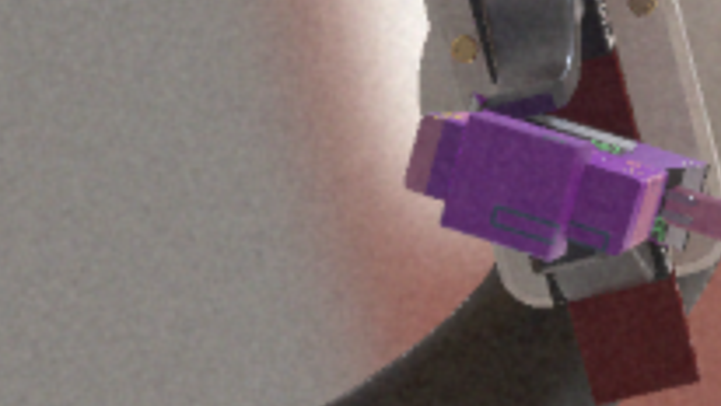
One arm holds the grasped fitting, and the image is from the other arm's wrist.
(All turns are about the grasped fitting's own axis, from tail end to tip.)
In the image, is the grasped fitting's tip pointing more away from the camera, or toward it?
toward

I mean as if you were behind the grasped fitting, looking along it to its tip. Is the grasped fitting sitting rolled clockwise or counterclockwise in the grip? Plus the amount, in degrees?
counterclockwise, 30°

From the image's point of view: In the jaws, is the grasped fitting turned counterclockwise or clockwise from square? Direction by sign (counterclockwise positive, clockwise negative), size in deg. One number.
-30

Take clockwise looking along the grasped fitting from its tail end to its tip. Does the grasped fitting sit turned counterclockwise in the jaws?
yes
